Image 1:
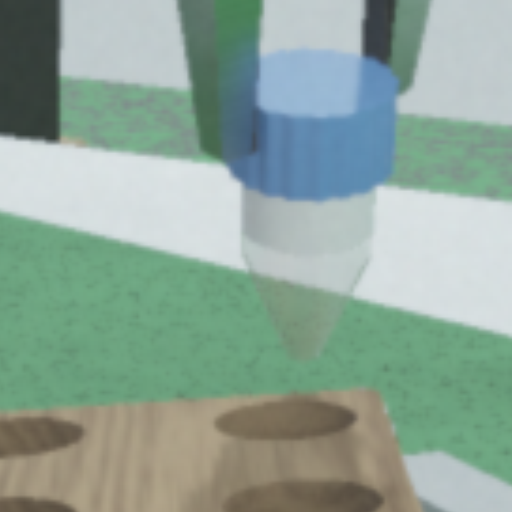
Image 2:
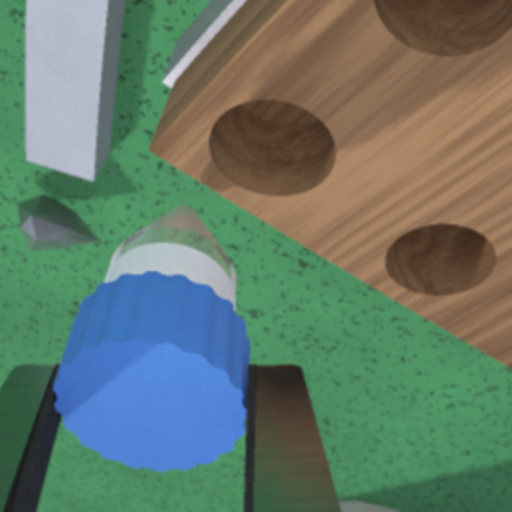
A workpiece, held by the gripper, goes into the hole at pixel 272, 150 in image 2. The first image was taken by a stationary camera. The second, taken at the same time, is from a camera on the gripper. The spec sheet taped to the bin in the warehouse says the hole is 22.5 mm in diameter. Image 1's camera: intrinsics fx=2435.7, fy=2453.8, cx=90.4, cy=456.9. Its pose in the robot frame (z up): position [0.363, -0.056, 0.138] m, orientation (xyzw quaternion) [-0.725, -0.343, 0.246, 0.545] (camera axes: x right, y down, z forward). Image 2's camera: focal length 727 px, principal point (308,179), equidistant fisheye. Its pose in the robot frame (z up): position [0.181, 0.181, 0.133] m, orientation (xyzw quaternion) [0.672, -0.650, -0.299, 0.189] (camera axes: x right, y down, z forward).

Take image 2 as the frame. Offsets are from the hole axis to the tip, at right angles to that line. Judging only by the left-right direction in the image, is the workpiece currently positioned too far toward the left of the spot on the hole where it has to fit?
Yes

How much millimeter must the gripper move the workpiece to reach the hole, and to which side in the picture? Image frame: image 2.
13 mm to the right

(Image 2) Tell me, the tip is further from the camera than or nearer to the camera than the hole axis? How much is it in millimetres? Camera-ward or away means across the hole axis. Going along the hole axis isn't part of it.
further, 17 mm

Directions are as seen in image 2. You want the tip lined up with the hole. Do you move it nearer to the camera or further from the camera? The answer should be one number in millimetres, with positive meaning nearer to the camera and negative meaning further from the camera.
17

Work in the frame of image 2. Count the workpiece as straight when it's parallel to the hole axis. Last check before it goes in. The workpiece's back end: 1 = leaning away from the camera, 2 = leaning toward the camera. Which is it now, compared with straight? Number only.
2

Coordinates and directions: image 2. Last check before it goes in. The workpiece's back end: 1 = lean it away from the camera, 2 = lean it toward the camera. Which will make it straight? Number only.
1
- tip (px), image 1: (302,353)
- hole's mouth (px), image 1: (285,420)
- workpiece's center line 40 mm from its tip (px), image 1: (310,127)
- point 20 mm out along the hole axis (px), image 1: (279,294)
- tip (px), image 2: (184,217)
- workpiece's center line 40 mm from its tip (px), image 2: (156,371)
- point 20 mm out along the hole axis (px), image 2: (256,236)
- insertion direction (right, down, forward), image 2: [0.09, -0.69, 0.72]
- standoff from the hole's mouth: 5 mm
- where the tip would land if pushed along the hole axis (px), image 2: (189,197)
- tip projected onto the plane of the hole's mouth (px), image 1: (304,384)
